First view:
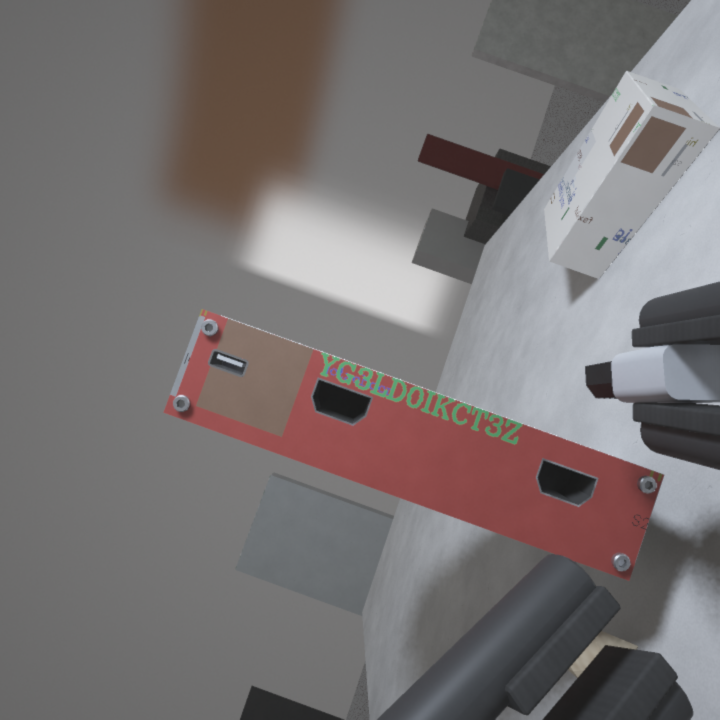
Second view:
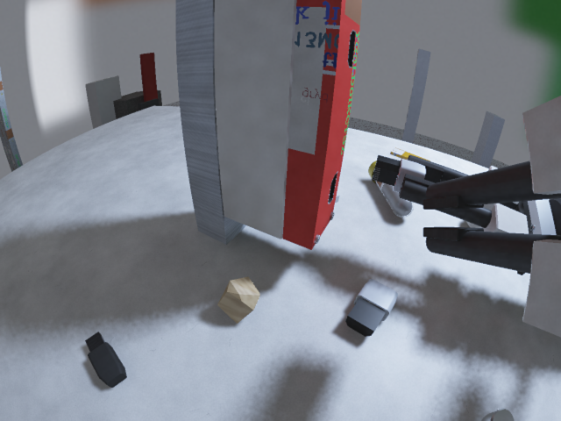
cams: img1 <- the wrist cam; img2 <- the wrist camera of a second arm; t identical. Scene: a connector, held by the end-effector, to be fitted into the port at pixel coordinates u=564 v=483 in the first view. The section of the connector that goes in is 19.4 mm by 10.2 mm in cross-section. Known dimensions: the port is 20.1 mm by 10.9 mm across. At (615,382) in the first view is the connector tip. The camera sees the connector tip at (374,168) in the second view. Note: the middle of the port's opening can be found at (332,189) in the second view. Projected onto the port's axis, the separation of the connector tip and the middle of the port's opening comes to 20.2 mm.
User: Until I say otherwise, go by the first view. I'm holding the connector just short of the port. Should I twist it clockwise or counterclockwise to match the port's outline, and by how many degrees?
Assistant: Clockwise, 19 degrees.

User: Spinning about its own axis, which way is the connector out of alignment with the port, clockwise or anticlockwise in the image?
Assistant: It's out anticlockwise.

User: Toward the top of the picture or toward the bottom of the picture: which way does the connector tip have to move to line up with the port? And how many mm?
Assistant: 37 mm down

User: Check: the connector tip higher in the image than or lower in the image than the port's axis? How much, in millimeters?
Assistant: 37 mm higher

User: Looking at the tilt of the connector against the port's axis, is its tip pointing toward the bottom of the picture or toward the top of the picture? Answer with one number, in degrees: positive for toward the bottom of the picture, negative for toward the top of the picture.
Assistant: +6

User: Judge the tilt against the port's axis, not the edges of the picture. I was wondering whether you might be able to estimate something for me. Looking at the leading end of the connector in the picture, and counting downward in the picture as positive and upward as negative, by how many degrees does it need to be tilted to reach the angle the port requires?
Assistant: -6°
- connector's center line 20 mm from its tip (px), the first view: (662,377)
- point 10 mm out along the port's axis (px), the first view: (579,491)
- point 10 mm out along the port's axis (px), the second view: (347,194)
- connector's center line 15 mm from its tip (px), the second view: (394,174)
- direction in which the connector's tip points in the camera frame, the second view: [-0.92, -0.26, 0.29]
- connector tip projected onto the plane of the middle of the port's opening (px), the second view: (348,161)
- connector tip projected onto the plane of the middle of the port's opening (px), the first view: (581,381)

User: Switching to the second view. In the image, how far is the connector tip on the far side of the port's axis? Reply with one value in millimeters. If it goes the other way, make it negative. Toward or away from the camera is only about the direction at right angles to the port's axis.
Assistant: +31

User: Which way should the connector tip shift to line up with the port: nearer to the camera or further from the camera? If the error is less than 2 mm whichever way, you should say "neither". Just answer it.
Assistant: nearer
